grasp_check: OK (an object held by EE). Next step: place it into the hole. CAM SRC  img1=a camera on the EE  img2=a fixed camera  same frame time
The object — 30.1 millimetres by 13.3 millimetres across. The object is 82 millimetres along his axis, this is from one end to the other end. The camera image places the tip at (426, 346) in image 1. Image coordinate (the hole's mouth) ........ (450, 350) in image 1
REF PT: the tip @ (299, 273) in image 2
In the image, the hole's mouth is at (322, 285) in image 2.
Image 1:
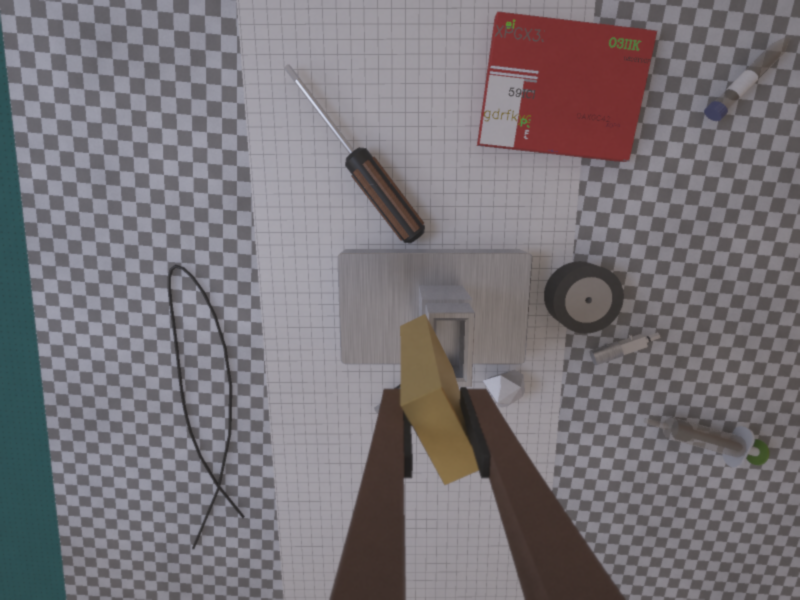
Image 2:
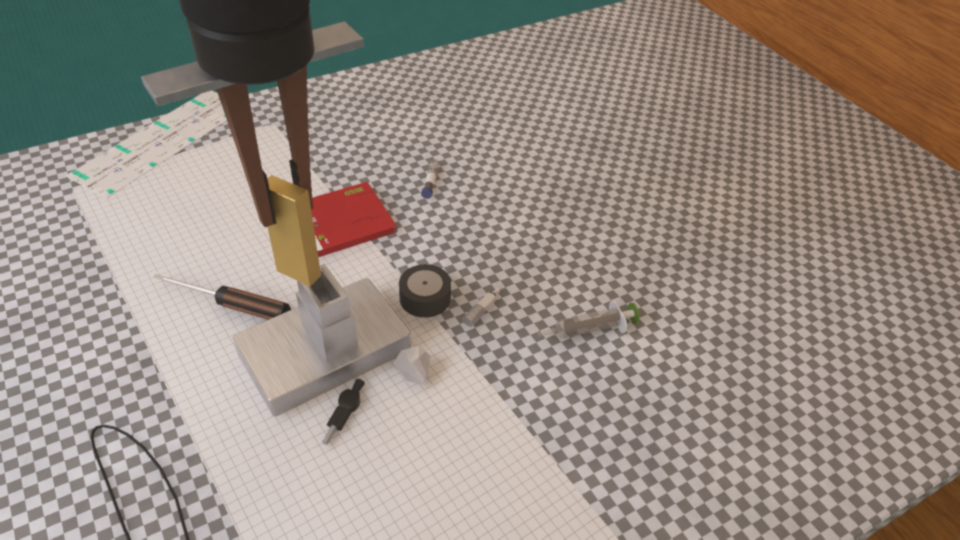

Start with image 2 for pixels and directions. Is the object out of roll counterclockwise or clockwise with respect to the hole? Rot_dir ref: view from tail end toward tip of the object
Counterclockwise
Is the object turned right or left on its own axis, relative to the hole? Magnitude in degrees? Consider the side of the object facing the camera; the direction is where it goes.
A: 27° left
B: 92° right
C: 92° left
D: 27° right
D
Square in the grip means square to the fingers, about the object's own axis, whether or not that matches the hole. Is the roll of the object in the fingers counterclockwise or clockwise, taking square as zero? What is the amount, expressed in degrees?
Counterclockwise, 27°
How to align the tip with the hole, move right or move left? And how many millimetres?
Right, 14.9 mm
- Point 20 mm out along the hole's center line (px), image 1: (455, 365)
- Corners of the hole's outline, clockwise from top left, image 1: (436, 321), (465, 321), (463, 379), (435, 379)
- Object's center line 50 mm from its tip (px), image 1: (434, 391)
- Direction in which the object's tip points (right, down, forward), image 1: [0.00, -0.23, 0.97]
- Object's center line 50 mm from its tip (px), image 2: (289, 223)
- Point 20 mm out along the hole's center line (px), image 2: (319, 266)
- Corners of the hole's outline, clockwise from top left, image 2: (303, 276), (321, 269), (340, 295), (322, 302)
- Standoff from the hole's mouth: 14.0 mm
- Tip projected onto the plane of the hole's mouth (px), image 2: (301, 286)
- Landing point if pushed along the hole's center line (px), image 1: (425, 337)
